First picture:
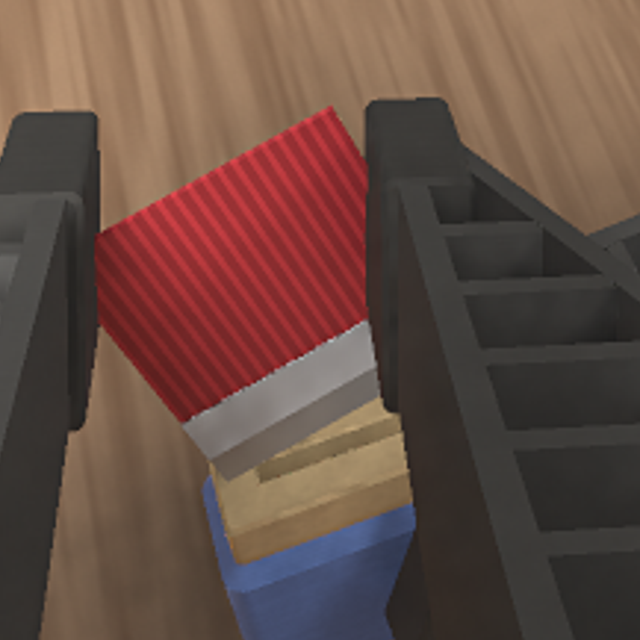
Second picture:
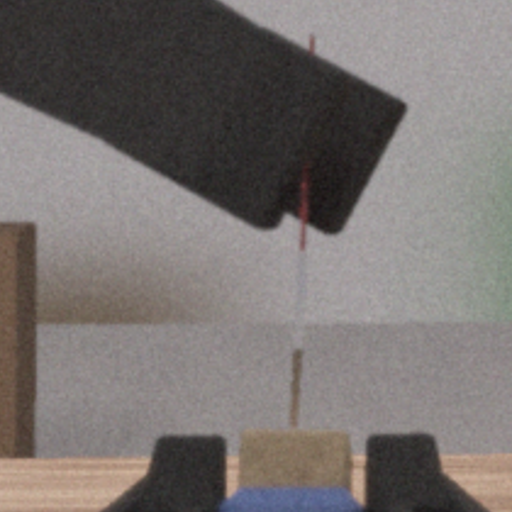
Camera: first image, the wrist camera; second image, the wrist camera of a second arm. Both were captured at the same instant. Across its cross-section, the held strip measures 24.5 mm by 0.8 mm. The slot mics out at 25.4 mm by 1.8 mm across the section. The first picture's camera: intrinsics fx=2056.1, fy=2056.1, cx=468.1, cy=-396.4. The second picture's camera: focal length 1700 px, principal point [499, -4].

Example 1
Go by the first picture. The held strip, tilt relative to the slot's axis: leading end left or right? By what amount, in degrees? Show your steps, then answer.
Leading end at [350, 408]
30 mm back along its center line: [216, 218]
If it were straight, that would be at [292, 185]
The difference has a component of 81.2 px left
At about 12.8 px/mm, that's 81.2 / 12.8 = 6.3 mm
Its back end leans asin(6.3 / 30) = 12° that way, so its leading end points right
So: Right, 12°

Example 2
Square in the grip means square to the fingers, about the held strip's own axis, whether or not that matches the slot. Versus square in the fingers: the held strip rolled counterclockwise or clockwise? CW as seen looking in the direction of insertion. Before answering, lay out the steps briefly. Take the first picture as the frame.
Across its leading end, its midline runs from [228, 477] to [470, 339]
Square in the fingers, that would run from [223, 443] to [479, 371]
So it's rolled about 16° counterclockwise
So: Counterclockwise

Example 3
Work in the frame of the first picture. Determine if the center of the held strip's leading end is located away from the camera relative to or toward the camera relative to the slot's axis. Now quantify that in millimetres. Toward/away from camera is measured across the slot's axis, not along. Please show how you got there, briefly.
The first picture: leading end at [350, 408], slot at [393, 423]
The second picture: leading end at [295, 390], slot at [302, 445]
Let g be the gap along the axis, d the offset away from the first picture's camera, and s the offset to the right in the first picture
s ≈ -3.3 mm
In the first picture it looks 2.2 mm out along the axis: 0.57 g + 0.82 d + 0.01 s = 2.2
In the second picture it looks 5.4 mm out along the axis: 1.0 g + 0.01 d + 0.08 s = 5.4
Solving: g = 5.7 mm, d = -1.2 mm
So: Toward, 1.2 mm

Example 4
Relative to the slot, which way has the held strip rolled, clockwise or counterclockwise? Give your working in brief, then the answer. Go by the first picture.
Across its leading end, its midline runs from [228, 477] to [470, 339]
Matched to the slot, that would run from [226, 471] to [473, 345]
So it's rolled about 3° counterclockwise
So: Counterclockwise
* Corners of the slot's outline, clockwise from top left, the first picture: [255, 463], [522, 367], [529, 383], [259, 481]
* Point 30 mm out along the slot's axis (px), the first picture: [341, 207]
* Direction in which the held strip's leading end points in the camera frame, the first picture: [0.32, 0.73, 0.60]
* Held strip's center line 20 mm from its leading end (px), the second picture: [304, 209]
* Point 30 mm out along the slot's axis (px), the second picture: [313, 149]
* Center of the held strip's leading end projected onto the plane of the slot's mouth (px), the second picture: [293, 447]
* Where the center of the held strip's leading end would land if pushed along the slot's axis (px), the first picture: [360, 445]
